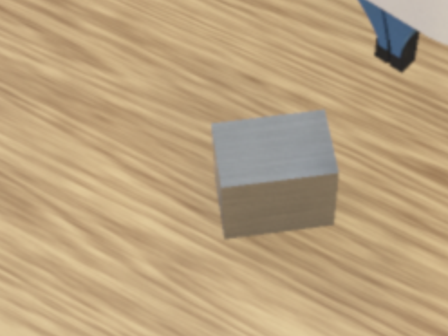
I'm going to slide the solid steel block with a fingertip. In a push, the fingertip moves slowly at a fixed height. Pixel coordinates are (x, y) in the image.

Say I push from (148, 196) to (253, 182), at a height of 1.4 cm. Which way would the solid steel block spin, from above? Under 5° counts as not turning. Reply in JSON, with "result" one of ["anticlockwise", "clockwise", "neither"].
{"result": "neither"}
